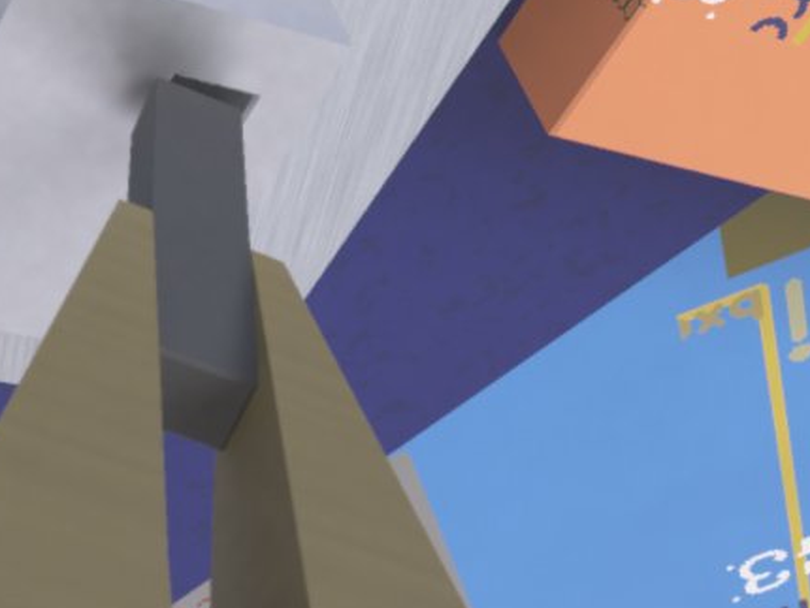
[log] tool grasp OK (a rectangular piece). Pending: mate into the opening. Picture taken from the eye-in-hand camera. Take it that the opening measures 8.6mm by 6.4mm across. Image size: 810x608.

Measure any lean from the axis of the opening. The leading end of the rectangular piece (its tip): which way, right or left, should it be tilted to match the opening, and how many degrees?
Left, 7°
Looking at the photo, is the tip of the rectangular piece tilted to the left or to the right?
To the right.
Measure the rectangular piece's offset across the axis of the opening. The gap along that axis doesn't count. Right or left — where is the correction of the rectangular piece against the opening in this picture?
Right
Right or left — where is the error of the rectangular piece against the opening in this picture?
Left
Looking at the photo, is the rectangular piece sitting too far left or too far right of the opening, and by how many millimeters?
Too far left, 1.4 mm
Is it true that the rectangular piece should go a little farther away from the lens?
Yes
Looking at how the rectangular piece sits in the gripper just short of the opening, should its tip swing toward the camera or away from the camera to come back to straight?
Its tip should swing 20° toward the camera.
